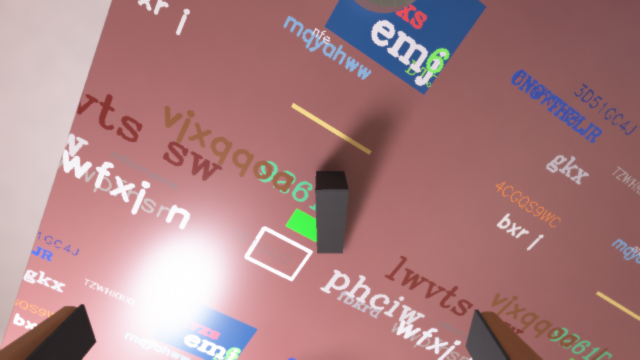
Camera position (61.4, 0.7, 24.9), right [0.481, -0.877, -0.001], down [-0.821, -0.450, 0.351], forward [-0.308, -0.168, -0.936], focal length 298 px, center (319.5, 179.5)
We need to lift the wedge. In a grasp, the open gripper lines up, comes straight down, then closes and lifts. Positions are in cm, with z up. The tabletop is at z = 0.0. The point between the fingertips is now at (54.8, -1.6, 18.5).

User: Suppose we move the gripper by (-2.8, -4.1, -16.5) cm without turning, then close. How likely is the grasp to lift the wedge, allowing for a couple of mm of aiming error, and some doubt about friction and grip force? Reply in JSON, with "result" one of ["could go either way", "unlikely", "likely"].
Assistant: {"result": "likely"}

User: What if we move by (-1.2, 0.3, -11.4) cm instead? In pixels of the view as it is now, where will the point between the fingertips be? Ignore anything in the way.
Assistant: (289, 194)

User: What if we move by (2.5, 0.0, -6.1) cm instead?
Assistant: (322, 178)
